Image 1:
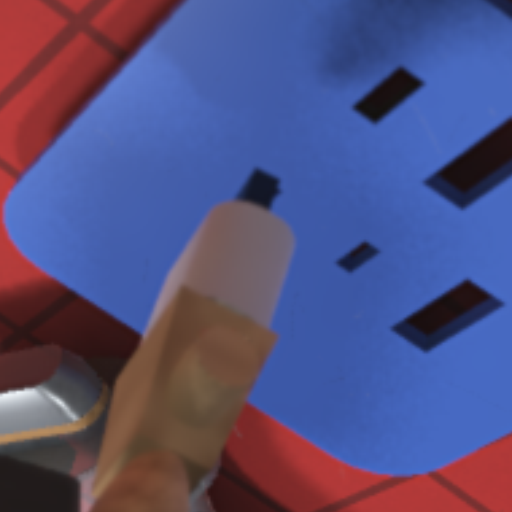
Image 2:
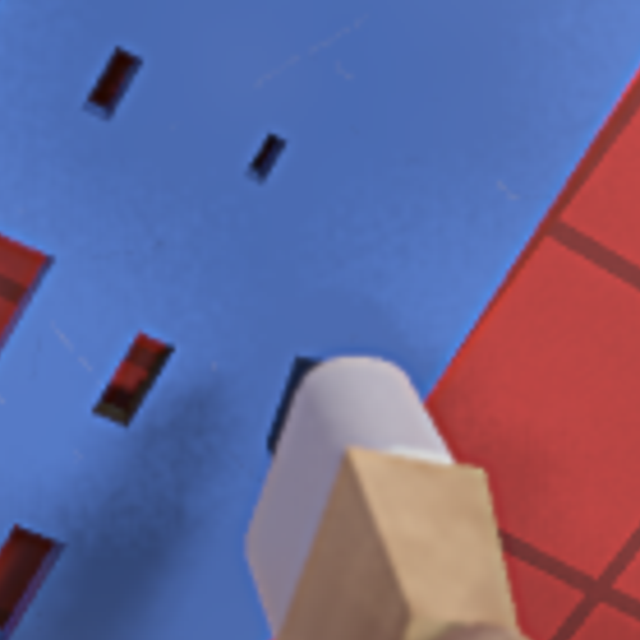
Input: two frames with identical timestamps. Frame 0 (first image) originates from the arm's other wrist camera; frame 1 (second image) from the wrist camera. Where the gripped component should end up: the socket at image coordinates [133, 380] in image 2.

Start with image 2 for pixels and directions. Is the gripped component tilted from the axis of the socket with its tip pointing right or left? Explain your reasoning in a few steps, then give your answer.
Tip at [298, 401]
20 mm back along its center line: [374, 578]
If it were straight, that would be at [354, 581]
The difference has a component of 20.2 px right
At about 17.85 px/mm, that's 20.2 / 17.85 = 1.1 mm
Its rear end leans asin(1.1 / 20) = 3° that way, so its tip points left
=> Left
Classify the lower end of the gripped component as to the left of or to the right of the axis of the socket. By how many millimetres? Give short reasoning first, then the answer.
Tip at [298, 401], socket at [133, 380]
Gap along the axis ≈ 12.1 mm
Pushed straight in, it lands at [271, 315]
Its miss has a component of 149.3 px right
Scale that way ≈ 14.13 px/mm
Offset = 149.3 / 14.13 = 10.6 mm
=> 10.6 mm right
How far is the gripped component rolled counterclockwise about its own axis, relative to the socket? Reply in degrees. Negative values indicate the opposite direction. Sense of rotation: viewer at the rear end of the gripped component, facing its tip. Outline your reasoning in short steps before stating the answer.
Across its tip, its midline runs from [280, 397] to [315, 404]
Matched to the socket, that would run from [281, 394] to [314, 407]
So it's rolled about 12° counterclockwise
=> 12
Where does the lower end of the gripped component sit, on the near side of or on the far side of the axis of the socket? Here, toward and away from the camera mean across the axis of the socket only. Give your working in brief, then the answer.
Image 2: tip at [298, 401], socket at [133, 380]
Image 1: tip at [253, 193], socket at [387, 95]
Let g be the gap along the axis, d the offset away from image 2's camera, and s the offset to the right in image 2
s ≈ 10.6 mm
In image 2 it looks 3.2 mm out along the axis: 0.49 g + 0.87 d - 0.07 s = 3.2
In image 1 it looks 10.8 mm out along the axis: 0.64 g - 0.76 d + 0.11 s = 10.8
Solving: g = 12.2 mm, d = -2.4 mm
=> Near side
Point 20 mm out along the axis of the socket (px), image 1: [360, 248]
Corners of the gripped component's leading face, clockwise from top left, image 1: [255, 165], [281, 178], [251, 221], [226, 208]
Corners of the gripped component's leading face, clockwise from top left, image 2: [295, 353], [331, 359], [300, 448], [264, 442]
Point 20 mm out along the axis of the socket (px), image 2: [158, 540]
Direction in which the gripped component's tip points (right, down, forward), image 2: [-0.26, -0.37, 0.89]
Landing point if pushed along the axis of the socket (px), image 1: [276, 108]
